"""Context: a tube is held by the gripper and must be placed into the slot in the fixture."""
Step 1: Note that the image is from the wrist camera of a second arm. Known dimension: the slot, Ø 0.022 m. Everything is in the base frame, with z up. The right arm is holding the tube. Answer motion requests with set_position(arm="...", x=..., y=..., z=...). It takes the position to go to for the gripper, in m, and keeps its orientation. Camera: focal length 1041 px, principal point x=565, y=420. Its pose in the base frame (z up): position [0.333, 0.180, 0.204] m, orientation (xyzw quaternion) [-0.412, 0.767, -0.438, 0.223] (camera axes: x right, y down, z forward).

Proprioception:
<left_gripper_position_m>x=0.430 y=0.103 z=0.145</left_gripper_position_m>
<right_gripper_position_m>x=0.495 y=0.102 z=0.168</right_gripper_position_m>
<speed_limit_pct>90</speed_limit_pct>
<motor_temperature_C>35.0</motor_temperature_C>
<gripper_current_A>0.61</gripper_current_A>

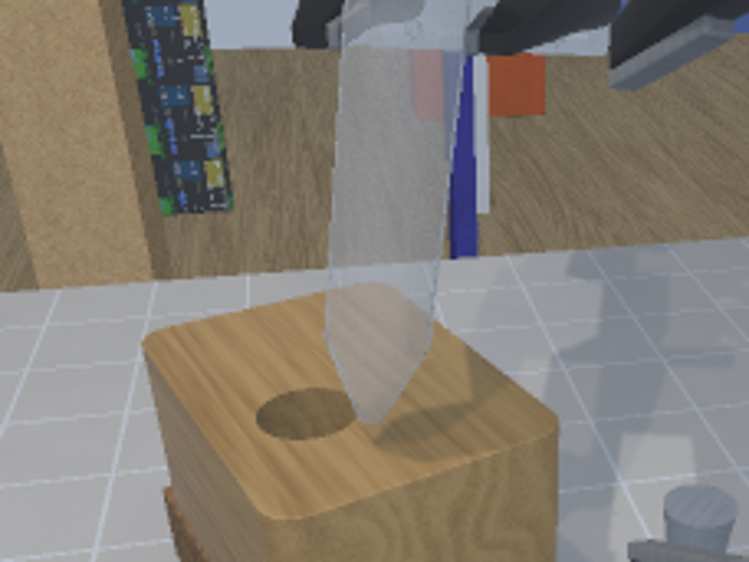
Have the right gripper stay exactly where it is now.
set_position(arm="right", x=0.495, y=0.102, z=0.168)
